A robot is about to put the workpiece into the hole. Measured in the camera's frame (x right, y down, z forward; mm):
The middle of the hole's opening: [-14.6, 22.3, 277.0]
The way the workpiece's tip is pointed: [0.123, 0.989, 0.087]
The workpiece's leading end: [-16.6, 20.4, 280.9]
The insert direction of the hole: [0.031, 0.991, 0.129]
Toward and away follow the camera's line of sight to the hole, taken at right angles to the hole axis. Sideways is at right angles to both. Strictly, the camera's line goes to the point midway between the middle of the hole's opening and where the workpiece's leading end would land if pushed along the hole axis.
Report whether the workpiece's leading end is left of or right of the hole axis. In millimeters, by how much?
1.7 mm left

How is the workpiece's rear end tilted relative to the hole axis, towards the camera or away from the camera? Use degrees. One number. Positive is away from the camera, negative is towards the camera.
+3

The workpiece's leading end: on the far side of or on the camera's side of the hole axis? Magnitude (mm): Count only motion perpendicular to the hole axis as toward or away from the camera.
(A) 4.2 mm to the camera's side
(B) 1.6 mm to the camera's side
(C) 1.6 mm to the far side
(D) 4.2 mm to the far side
D

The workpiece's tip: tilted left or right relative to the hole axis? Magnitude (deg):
5° right
